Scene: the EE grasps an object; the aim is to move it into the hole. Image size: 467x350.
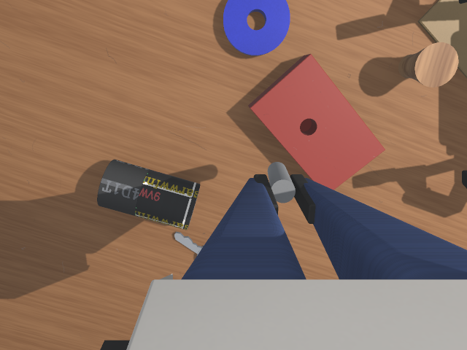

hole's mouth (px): (308, 127)
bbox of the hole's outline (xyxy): [299, 118, 317, 135]
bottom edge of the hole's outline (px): (307, 135)
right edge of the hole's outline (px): (317, 127)
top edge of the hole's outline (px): (309, 118)
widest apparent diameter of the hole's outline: 18 px
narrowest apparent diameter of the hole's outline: 16 px
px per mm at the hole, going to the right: 1.6
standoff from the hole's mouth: 30 mm
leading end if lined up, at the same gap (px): (321, 135)
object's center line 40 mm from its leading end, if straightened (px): (290, 196)
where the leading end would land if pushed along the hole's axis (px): (270, 158)
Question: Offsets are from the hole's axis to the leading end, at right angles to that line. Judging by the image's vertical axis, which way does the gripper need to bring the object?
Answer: Up
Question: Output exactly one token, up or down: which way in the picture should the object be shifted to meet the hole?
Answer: up
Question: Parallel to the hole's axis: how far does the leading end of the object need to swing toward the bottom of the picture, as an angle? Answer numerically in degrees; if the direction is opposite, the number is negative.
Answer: -5
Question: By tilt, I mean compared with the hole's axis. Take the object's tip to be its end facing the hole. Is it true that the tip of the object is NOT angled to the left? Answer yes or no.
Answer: yes
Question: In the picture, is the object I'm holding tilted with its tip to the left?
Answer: No
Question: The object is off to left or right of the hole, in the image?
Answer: Left
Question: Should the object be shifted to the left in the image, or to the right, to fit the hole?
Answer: It should be shifted to the right.
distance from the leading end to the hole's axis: 31 mm
